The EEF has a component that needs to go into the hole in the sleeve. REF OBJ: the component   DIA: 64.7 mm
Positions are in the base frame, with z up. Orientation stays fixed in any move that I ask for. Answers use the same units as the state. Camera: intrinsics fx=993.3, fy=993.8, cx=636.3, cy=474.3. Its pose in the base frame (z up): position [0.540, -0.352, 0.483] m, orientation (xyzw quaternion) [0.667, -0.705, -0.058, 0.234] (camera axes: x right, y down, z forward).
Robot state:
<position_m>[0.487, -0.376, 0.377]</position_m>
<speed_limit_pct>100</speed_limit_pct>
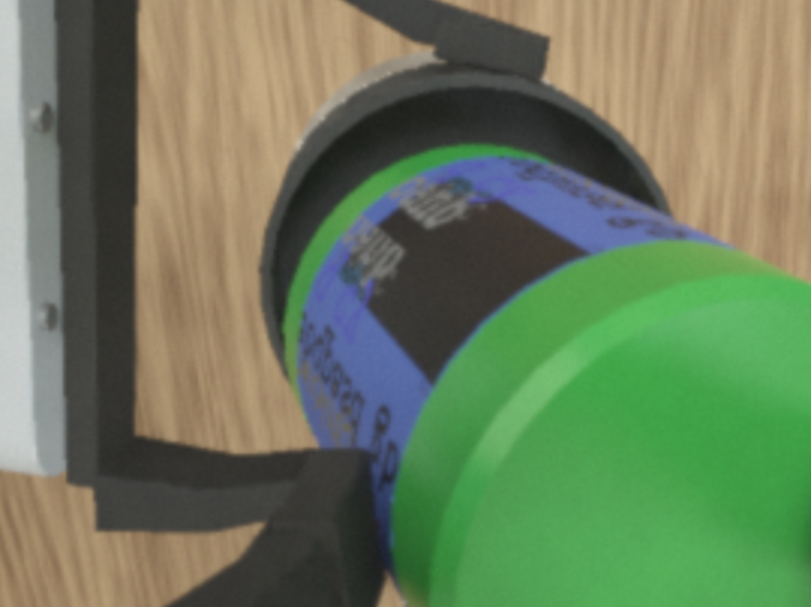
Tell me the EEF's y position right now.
-0.376
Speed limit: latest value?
100%
